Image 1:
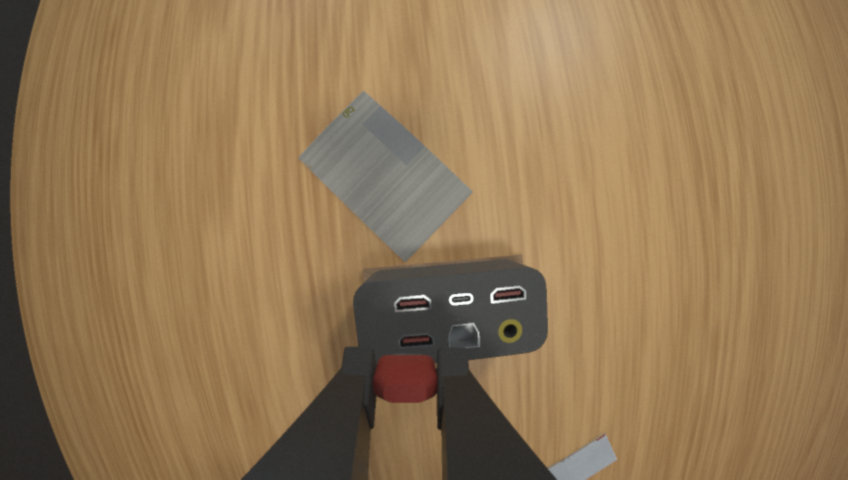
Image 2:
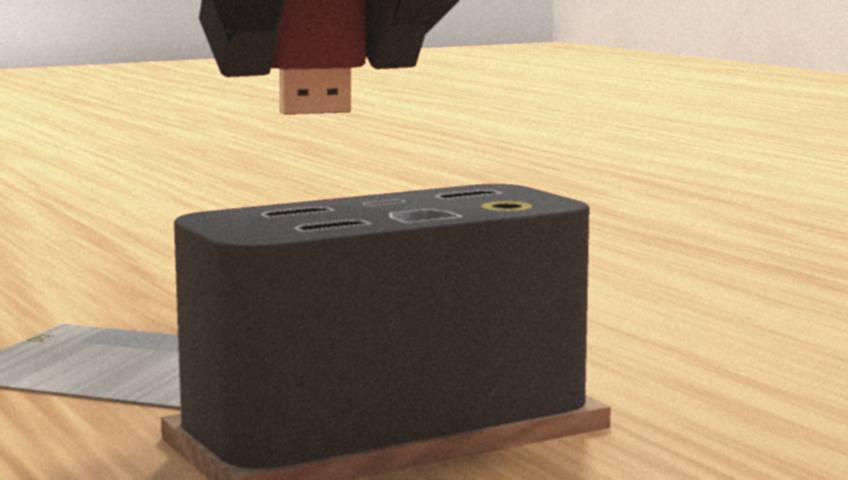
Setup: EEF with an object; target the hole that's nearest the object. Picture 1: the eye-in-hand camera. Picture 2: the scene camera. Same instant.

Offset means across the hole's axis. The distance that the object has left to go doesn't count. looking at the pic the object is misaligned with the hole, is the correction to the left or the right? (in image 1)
to the right
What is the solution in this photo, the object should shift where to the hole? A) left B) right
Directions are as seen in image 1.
B
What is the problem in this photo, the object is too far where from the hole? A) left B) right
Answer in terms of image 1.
A
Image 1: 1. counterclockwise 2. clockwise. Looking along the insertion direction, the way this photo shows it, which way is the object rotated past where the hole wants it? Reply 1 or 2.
2
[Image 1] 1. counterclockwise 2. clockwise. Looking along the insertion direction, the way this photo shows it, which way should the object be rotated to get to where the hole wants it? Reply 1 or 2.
1
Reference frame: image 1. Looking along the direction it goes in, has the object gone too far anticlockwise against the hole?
No
